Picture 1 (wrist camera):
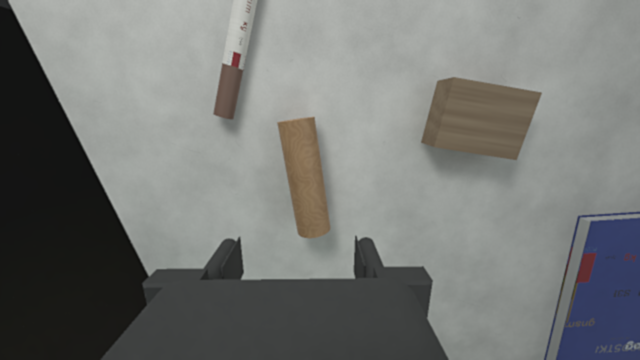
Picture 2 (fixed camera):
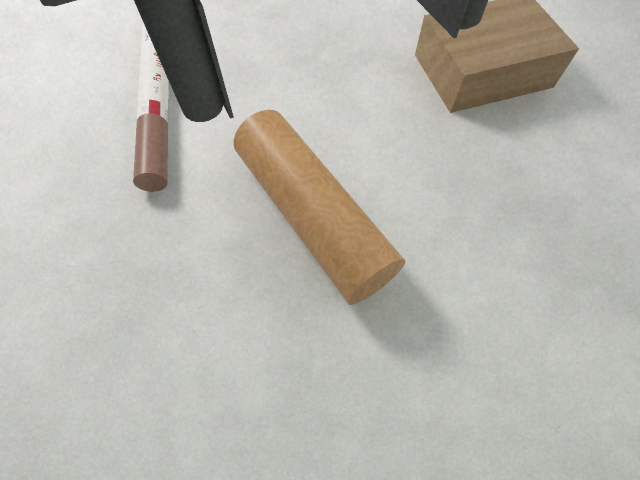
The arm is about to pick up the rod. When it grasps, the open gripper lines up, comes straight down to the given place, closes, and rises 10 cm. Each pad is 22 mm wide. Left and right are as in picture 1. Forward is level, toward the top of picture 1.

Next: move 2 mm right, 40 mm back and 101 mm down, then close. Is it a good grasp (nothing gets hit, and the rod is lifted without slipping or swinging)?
Yes.
